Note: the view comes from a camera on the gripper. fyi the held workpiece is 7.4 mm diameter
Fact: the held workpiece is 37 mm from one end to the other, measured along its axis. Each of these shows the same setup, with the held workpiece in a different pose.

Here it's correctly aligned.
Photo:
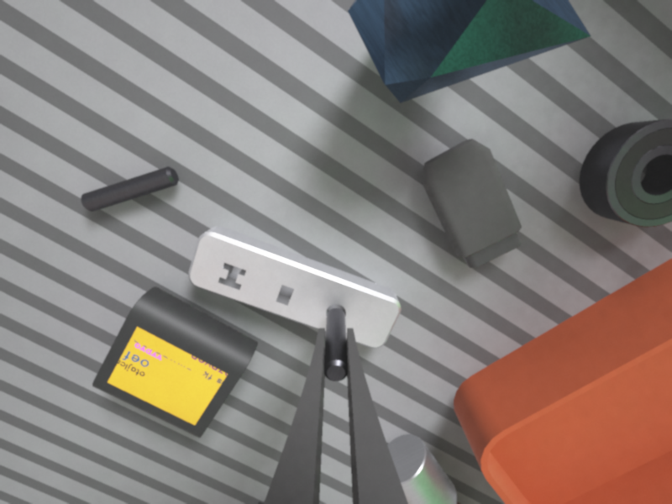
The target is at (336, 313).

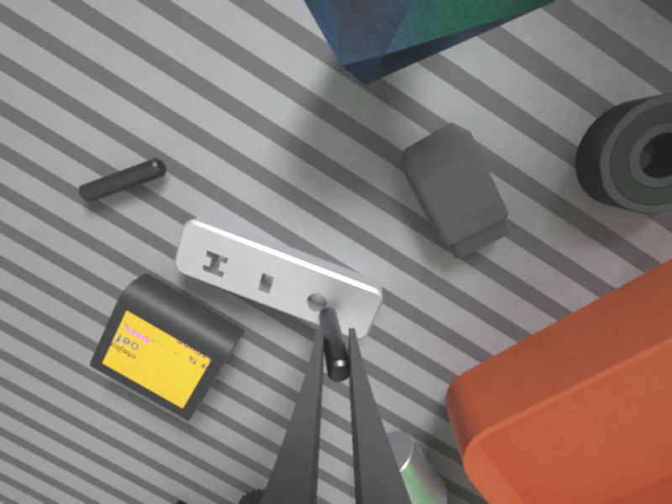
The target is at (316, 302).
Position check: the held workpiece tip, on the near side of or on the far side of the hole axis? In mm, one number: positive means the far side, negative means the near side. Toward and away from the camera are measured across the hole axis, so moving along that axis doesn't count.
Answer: 2.6
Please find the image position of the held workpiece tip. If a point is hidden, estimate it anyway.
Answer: (327, 314)
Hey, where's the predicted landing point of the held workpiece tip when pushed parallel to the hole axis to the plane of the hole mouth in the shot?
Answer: (328, 312)

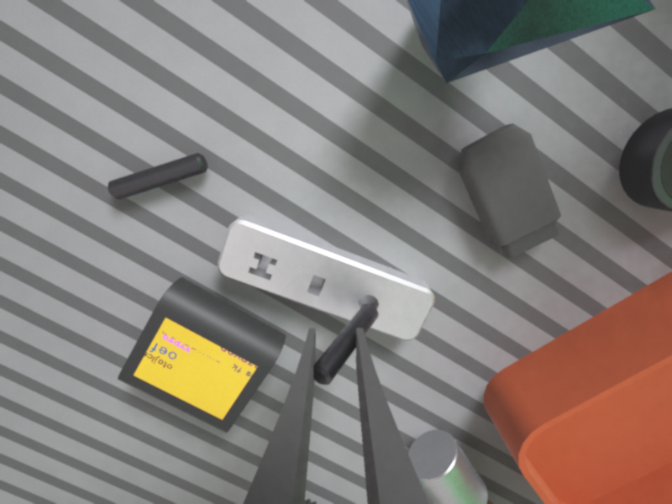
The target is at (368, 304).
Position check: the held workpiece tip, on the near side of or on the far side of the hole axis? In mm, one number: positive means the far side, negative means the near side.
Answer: 1.4
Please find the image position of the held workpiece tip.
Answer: (370, 310)
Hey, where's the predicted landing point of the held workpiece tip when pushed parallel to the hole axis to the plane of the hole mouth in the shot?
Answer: (370, 307)

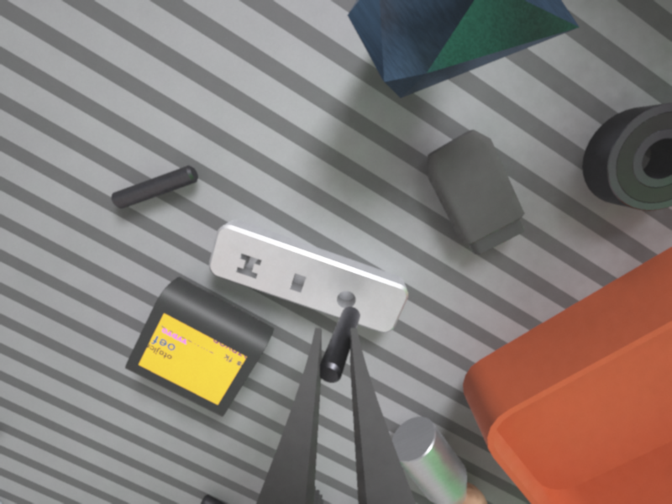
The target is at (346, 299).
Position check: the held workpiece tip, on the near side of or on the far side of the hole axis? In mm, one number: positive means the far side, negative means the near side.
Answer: 0.7
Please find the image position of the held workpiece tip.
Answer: (351, 313)
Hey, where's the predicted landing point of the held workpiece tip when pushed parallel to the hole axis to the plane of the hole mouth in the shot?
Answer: (351, 301)

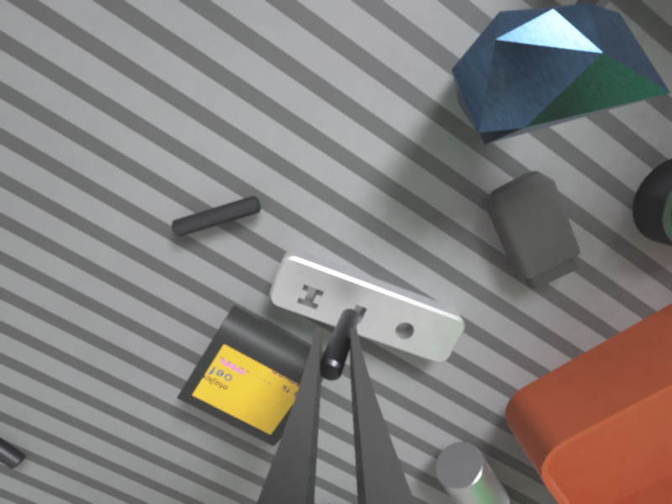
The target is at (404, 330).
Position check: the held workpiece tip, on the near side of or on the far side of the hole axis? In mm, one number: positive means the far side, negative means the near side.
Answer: -17.3
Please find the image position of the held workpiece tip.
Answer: (350, 316)
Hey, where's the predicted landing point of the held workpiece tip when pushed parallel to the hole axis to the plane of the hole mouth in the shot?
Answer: (349, 305)

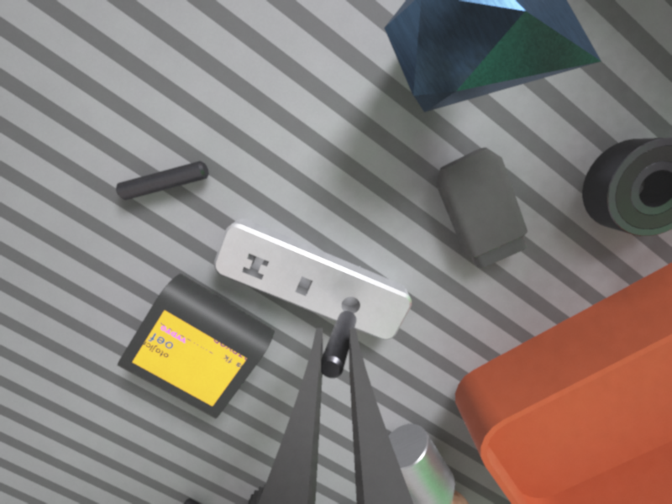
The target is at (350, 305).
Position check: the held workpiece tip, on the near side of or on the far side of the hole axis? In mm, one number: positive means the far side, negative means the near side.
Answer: 0.2
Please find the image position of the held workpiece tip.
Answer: (347, 318)
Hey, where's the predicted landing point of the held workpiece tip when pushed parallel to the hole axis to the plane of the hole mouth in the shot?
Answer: (346, 306)
